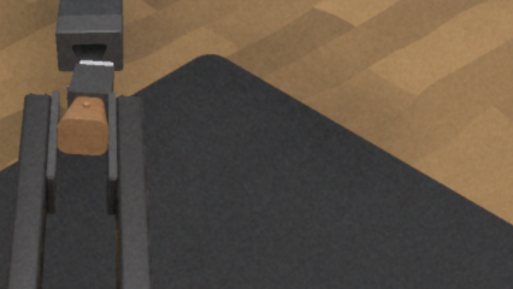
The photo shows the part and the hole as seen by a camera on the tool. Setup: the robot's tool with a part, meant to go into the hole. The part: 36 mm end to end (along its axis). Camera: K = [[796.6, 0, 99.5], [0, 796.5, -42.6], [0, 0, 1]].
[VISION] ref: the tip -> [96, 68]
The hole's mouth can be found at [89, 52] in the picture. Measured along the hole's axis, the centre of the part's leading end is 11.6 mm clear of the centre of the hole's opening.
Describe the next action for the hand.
Swing the part's rear end 3° right and 17° to the far side, pivoting on its tip. Turn it 4° counterclockwise, as seen from its rear end. Shift the part 1.8 mm left and 4.0 mm to the far side. Then slide it straight in.
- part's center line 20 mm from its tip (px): [89, 102]
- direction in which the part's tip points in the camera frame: [0.07, -0.20, 0.98]
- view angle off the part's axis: 20°
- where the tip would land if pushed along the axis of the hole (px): [98, 38]
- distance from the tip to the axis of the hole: 4.3 mm
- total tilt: 18°
